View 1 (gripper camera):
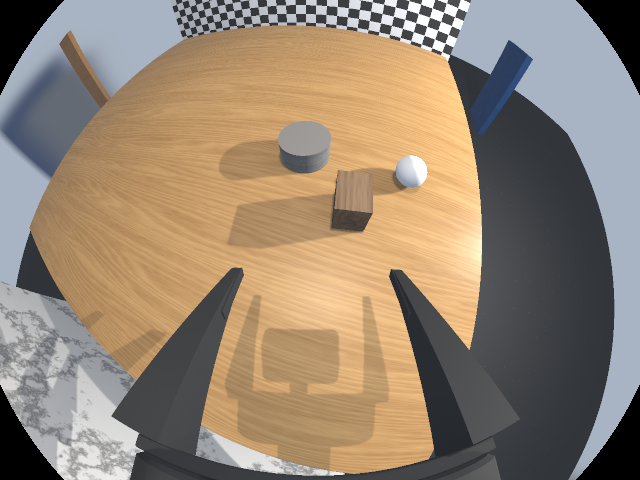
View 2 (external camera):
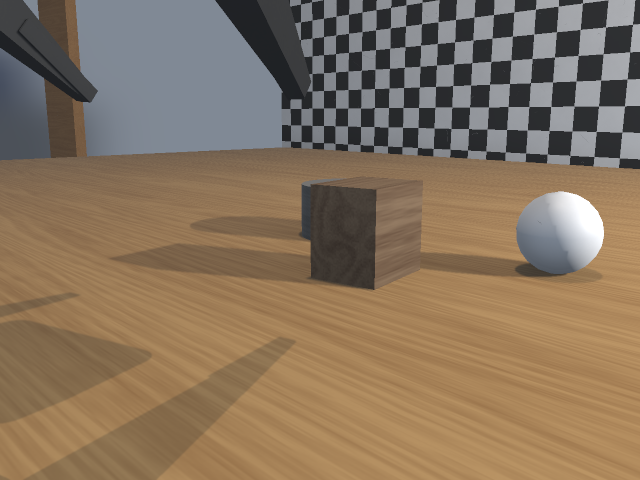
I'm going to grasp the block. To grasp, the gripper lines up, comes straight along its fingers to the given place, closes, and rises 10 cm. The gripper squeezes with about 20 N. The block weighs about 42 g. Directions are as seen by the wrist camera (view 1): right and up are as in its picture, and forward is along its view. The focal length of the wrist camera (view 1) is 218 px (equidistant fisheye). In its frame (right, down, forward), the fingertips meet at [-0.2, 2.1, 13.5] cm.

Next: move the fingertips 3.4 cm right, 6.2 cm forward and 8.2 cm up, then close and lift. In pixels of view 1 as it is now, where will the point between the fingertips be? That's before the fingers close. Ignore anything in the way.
[353, 175]

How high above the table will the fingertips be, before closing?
5.4 cm

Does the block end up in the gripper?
No.

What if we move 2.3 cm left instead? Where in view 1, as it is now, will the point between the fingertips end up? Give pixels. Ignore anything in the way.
[280, 273]

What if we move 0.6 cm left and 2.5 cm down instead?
[307, 310]

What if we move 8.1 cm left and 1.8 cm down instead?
[202, 294]

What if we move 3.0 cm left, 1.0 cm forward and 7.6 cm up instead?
[274, 161]

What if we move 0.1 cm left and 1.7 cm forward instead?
[314, 269]

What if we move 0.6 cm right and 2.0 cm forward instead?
[325, 268]

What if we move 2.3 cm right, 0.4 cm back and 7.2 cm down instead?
[349, 373]

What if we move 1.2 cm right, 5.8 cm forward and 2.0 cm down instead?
[330, 285]
